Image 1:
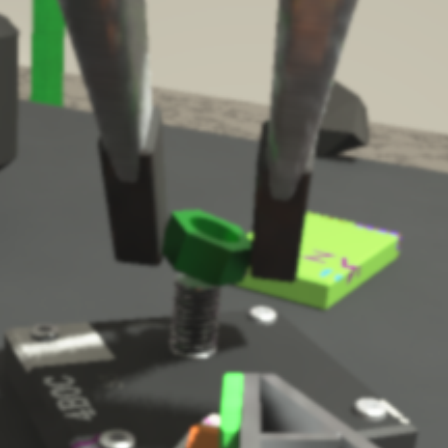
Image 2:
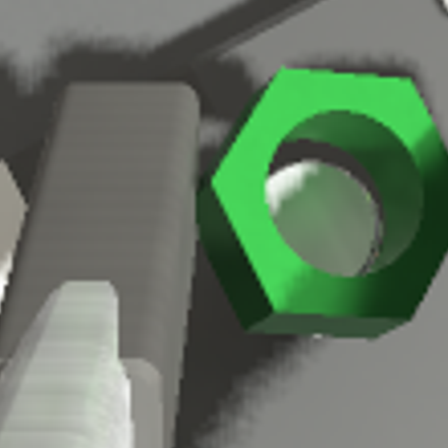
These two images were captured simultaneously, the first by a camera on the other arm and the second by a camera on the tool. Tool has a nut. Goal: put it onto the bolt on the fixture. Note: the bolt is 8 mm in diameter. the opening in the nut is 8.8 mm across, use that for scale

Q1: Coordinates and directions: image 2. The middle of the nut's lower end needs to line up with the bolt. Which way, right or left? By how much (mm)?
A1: 0 mm
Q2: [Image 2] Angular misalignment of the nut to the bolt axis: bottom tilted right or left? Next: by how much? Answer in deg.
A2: Left, 16°
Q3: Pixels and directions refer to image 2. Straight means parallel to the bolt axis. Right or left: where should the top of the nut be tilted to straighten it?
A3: left
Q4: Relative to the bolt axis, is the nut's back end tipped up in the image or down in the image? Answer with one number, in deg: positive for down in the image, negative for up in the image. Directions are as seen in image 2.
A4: 0
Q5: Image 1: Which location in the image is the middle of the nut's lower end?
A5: [199, 266]
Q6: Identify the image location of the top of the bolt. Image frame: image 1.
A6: [198, 279]
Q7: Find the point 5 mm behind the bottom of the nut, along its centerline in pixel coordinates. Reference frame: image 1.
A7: [210, 239]
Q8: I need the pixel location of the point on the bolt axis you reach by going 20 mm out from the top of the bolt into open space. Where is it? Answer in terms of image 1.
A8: [209, 158]
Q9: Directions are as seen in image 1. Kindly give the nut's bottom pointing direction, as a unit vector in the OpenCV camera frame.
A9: [-0.38, 0.84, 0.38]
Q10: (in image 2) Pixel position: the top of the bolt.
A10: [311, 227]
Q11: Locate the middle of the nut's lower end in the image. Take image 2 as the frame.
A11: [310, 217]
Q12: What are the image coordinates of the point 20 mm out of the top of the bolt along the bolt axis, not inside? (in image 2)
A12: [308, 141]
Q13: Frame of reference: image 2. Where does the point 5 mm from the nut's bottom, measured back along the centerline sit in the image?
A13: [335, 198]
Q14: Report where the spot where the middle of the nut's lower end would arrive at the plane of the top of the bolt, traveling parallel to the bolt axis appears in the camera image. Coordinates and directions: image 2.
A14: [310, 225]
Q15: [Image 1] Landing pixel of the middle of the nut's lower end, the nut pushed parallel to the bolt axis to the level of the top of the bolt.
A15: [198, 278]
